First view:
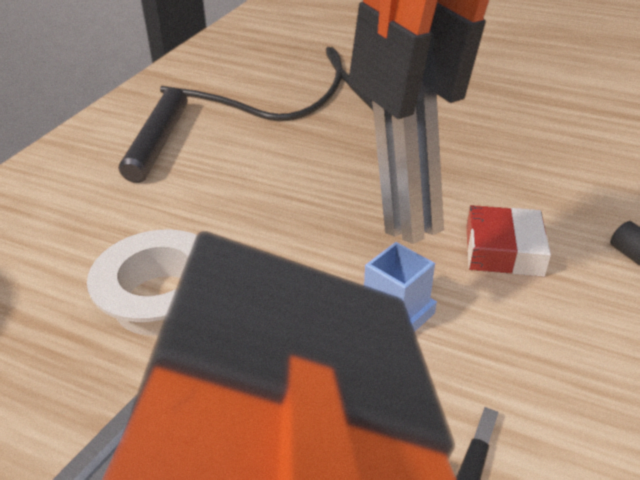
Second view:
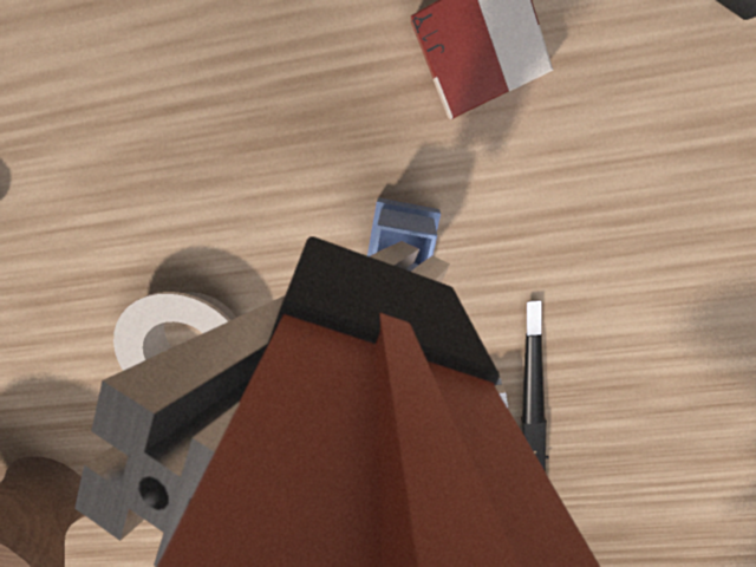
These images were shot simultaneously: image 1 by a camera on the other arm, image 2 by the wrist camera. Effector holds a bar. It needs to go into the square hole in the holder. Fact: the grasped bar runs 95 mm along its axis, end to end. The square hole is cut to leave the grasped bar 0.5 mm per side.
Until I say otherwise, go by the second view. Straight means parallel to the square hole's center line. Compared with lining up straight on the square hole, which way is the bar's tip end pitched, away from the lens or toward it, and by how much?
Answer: Away from the lens, 10°

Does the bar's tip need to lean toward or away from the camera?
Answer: It needs to lean toward the camera.

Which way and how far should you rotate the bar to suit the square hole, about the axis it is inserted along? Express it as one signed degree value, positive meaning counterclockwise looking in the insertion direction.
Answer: +11°

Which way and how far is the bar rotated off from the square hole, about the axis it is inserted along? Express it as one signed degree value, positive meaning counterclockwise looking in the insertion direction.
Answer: -11°

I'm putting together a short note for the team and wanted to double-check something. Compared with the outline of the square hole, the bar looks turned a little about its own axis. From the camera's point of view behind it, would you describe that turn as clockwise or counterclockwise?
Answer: Clockwise

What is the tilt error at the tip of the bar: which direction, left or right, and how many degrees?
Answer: Right, 14°

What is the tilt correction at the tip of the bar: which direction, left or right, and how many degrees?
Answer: Left, 14°

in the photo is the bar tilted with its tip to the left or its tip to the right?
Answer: right

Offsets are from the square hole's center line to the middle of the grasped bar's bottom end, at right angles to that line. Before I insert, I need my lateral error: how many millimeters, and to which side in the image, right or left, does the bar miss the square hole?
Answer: 4 mm, right

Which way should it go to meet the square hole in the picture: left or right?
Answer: Left

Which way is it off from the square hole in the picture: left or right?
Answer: Right
